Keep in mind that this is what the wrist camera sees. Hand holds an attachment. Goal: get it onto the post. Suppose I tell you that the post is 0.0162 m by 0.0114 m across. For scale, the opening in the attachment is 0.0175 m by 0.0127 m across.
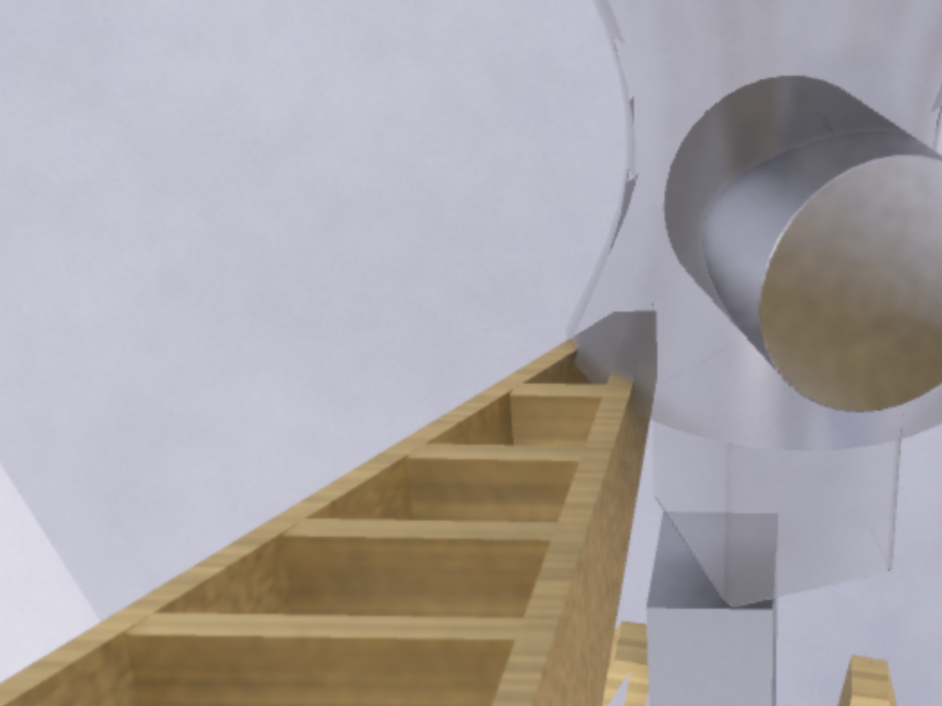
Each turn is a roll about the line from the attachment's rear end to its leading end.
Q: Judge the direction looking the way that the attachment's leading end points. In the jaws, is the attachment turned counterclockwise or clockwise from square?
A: counterclockwise

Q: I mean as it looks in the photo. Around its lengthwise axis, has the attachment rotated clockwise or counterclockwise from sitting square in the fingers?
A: counterclockwise

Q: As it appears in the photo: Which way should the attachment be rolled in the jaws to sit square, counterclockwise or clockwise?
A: clockwise
